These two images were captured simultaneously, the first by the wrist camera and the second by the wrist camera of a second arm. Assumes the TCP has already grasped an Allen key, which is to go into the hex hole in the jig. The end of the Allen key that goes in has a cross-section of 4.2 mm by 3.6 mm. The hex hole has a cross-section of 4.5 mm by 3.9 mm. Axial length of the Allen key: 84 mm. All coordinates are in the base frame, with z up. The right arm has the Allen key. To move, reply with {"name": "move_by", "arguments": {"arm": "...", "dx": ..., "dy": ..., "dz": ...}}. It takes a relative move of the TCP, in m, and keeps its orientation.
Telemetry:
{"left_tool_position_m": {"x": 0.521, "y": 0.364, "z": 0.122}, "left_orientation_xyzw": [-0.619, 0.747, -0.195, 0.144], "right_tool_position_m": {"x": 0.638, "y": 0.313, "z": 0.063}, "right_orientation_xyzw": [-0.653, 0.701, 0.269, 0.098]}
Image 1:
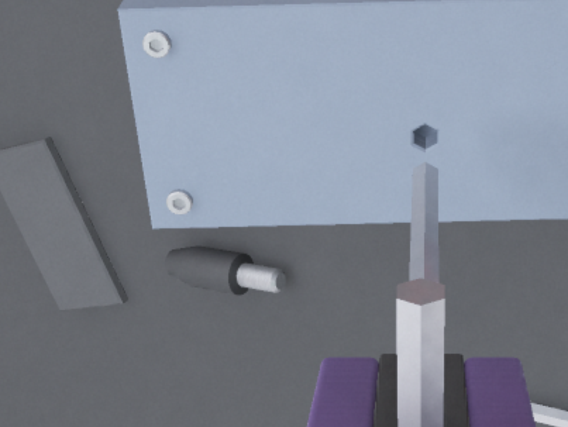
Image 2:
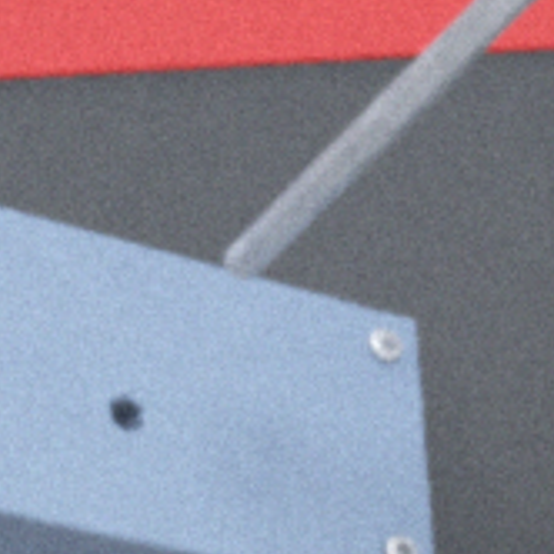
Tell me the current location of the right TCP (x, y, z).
{"x": 0.638, "y": 0.313, "z": 0.063}
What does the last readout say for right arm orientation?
[-0.653, 0.701, 0.269, 0.098]
